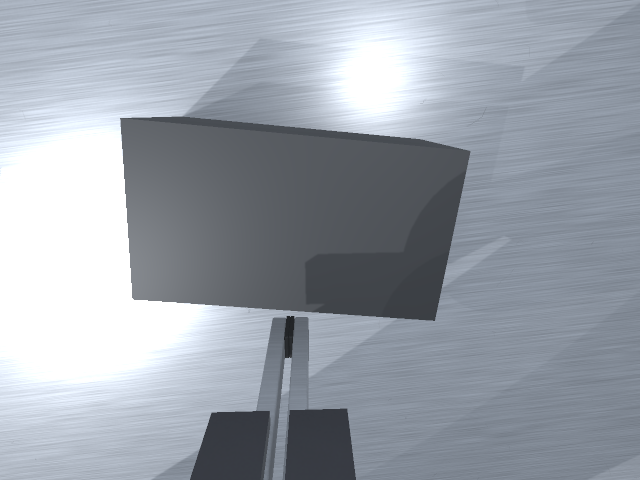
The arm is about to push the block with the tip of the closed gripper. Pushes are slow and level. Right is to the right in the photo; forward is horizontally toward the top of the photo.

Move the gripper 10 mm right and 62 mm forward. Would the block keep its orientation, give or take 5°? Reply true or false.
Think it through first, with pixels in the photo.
The push goes from [290, 325] to [313, 178].
In the photo, it goes mostly up.
The center of mass is at [295, 208]. Projected to the push's height, it's at [296, 201].
The push's line passes right of the center of mass.
Pushing up, right of the center of mass, turns it counterclockwise.
Answer: false
